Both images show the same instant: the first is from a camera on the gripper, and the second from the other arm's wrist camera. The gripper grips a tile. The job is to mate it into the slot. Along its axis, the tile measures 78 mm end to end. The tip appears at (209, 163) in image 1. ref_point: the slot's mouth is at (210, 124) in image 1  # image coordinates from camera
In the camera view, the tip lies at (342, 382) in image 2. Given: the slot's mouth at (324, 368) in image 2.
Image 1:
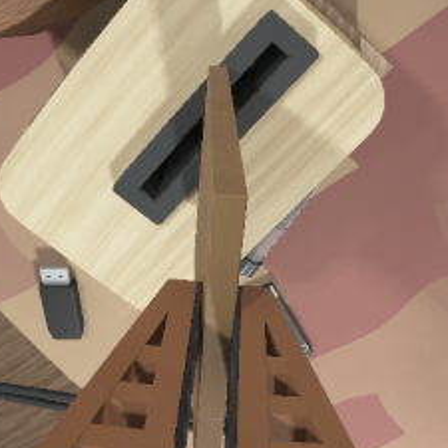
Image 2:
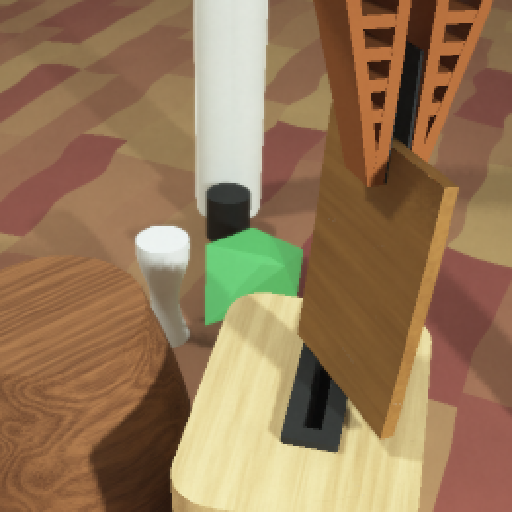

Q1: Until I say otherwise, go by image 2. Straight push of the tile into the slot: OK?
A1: Not yet. Swing the tile's tail end 3° to the left and 3° toward the viewer, pivoting on its tip. Turn it 36° clockwise, as seen from its tail end. Shift the tile 5.8 mm to the left and 7.6 mm away from the viewer. Then guide it straight in.
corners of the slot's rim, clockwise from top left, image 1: (272, 41), (288, 56), (155, 200), (139, 188)
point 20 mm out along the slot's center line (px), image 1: (204, 151)
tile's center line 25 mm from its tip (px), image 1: (210, 204)
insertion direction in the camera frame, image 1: [0.00, -0.43, 0.90]
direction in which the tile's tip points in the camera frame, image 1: [-0.08, -0.42, 0.90]
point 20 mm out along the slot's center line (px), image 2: (330, 317)
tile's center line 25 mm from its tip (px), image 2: (357, 313)
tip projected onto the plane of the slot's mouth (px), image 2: (341, 388)
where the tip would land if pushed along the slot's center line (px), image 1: (209, 159)
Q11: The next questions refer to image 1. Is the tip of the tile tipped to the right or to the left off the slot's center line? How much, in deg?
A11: 4° left
